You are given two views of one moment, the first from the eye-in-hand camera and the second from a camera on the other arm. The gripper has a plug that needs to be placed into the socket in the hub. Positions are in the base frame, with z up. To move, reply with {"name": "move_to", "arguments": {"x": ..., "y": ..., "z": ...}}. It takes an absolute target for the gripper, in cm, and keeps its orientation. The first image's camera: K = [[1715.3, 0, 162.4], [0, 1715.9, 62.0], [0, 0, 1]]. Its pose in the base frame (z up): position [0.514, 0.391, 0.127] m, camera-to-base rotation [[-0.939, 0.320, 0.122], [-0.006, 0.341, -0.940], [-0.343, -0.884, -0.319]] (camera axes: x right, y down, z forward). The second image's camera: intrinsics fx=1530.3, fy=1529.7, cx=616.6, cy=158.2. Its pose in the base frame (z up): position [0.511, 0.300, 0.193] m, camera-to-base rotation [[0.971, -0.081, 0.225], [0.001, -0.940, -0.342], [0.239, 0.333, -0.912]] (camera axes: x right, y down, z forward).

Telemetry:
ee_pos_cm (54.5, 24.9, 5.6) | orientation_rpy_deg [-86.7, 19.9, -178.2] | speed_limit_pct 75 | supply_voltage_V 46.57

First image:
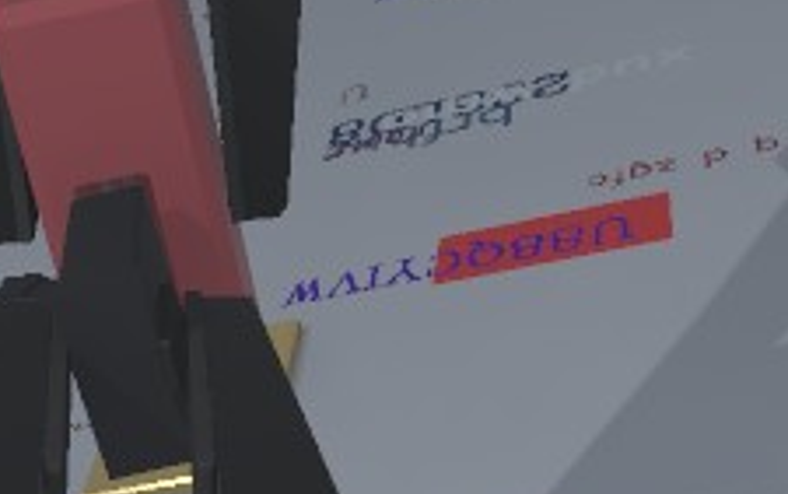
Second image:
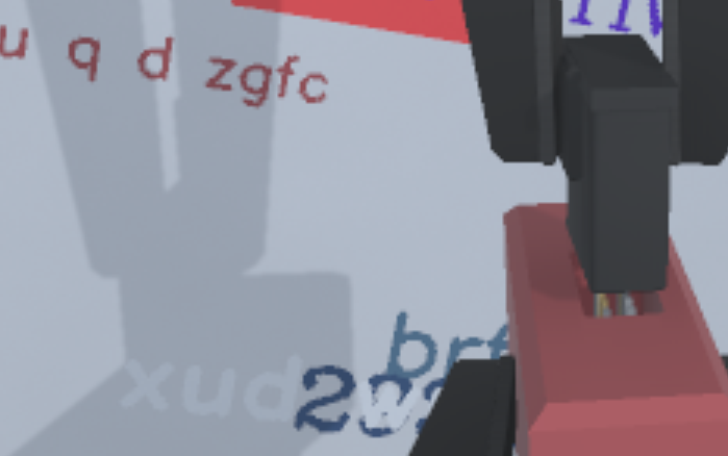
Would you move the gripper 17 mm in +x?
{"name": "move_to", "arguments": {"x": 56.2, "y": 24.9, "z": 5.6}}
